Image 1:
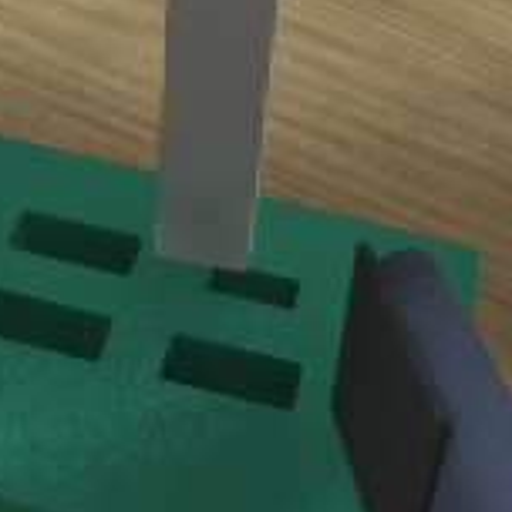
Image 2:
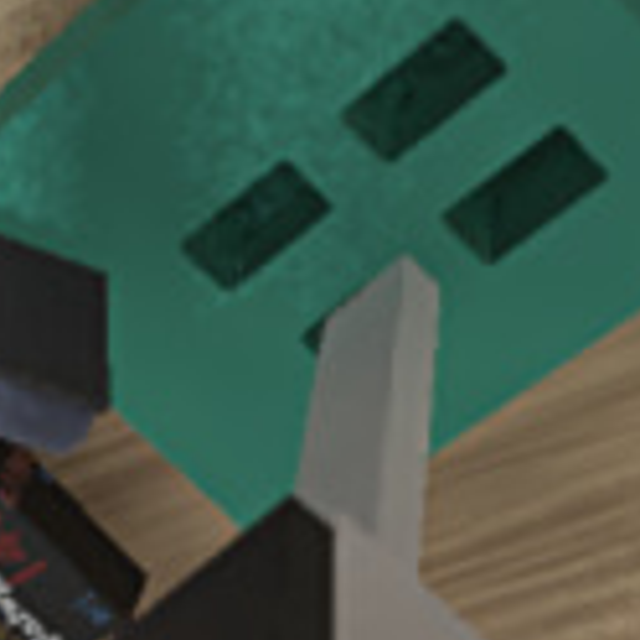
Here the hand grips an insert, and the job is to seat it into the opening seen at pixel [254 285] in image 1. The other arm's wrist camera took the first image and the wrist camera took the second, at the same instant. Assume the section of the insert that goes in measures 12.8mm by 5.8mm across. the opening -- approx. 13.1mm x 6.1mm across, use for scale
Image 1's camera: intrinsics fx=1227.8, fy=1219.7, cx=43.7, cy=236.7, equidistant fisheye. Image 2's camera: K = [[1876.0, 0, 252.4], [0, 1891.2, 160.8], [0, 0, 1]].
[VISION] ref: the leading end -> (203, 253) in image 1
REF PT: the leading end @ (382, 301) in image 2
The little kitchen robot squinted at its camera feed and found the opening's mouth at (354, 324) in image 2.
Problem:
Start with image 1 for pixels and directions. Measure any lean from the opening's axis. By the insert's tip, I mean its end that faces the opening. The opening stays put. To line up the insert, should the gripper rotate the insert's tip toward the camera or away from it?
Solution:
Rotate the tip 2° away from the camera.

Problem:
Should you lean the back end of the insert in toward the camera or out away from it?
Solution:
toward

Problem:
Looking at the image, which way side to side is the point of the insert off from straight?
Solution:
Right

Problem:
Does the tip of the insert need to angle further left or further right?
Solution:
Further left

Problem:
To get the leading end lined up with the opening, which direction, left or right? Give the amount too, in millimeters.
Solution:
Right, 7.8 mm

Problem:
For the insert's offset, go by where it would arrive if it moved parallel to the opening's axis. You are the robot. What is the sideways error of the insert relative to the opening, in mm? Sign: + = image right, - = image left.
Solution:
-7.8 mm

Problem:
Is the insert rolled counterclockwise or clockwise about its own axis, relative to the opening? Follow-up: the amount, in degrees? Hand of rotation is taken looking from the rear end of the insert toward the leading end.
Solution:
Counterclockwise, 1°

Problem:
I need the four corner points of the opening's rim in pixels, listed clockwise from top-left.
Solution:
(213, 260), (302, 281), (295, 311), (204, 289)

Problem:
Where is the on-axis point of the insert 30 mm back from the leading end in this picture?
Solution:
(218, 72)

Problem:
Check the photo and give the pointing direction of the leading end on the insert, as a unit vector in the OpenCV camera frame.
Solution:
[0.02, 0.75, 0.67]

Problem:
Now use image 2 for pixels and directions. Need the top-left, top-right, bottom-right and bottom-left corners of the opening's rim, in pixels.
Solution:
(297, 336), (376, 276), (412, 311), (332, 371)

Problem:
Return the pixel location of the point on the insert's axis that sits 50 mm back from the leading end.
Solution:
(346, 583)

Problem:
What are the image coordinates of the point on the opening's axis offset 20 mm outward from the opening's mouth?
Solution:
(327, 422)

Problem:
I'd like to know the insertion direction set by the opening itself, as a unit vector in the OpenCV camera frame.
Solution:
[0.19, -0.45, 0.87]

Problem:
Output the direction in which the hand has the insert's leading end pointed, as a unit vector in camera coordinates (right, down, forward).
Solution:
[0.13, -0.43, 0.89]

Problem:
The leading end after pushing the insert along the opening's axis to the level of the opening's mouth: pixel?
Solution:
(389, 275)

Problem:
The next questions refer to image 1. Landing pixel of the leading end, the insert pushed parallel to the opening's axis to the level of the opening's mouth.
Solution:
(197, 283)
